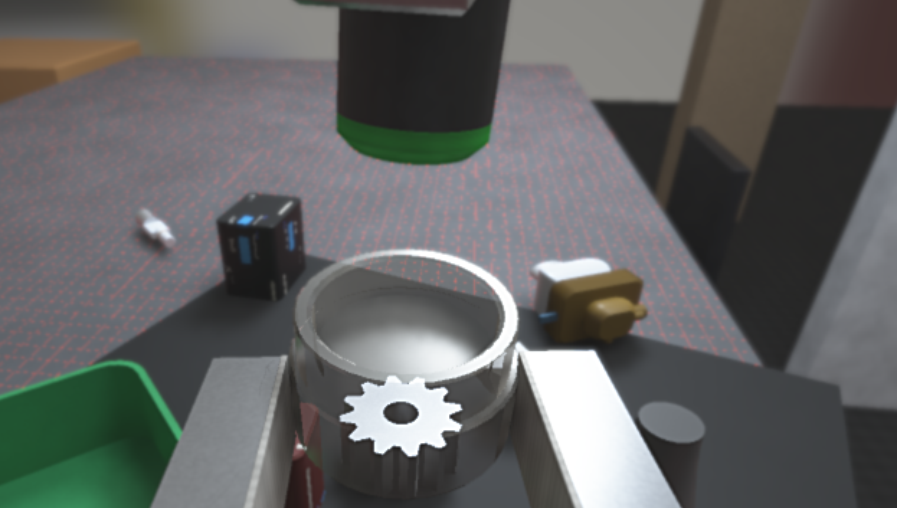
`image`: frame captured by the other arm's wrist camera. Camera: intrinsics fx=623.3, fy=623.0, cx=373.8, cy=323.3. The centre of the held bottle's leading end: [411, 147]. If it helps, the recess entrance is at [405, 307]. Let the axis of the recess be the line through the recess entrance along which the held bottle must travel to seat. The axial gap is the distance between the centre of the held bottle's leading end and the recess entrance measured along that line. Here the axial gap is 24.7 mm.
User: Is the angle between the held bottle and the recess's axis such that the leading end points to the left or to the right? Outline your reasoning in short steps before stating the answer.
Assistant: Leading end at [411, 147]
10 mm back along its center line: [417, 71]
If it were straight, that would be at [414, 73]
The difference has a component of 3.5 px to the right
At about 7.6 px/mm, that's 3.5 / 7.6 = 0.5 mm
Its rear end leans asin(0.5 / 10) = 3° that way, so its leading end points to the left
So: Left

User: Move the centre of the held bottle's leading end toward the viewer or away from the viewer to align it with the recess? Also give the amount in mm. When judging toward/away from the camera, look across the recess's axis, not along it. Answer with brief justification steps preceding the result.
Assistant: Leading end at [411, 147], recess at [405, 307]
Gap along the axis ≈ 24.7 mm
Pushed straight in, it lands at [405, 290]
Its miss has a component of 16.4 px away from the viewer
Scale that way ≈ 3.6 px/mm
Offset = 16.4 / 3.6 = 4.6 mm
So: Toward, 4.6 mm

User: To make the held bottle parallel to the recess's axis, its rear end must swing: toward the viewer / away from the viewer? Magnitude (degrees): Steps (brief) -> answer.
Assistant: Leading end at [411, 147]
10 mm back along its center line: [417, 71]
If it were straight, that would be at [414, 73]
The difference has a component of 2.9 px away from the viewer
At about 2.28 px/mm, that's 2.9 / 2.28 = 1.3 mm
Its rear end leans asin(1.3 / 10) = 7° that way, so its leading end points toward the viewer
So: Toward, 7°
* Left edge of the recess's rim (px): [312, 303]
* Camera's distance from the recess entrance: 10.0 cm
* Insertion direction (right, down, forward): [0.00, 0.79, 0.62]
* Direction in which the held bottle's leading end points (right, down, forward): [-0.06, 0.86, 0.51]
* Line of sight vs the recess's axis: 53°
